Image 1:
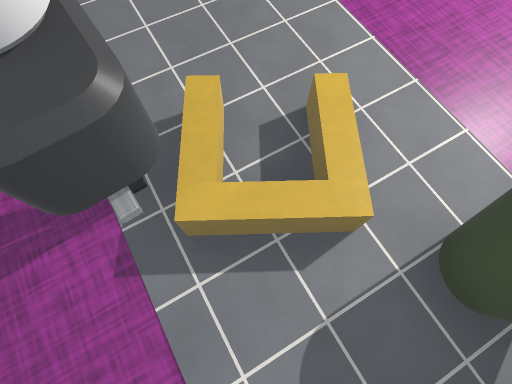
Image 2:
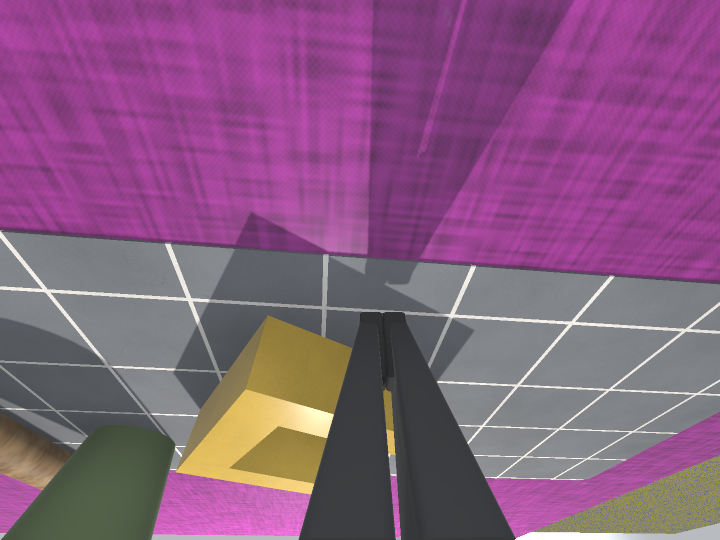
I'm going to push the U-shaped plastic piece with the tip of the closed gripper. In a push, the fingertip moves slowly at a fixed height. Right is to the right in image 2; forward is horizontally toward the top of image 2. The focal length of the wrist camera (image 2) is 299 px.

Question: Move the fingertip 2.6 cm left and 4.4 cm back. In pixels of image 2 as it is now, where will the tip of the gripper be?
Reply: (325, 377)

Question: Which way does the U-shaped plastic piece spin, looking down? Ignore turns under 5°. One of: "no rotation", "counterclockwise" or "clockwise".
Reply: no rotation
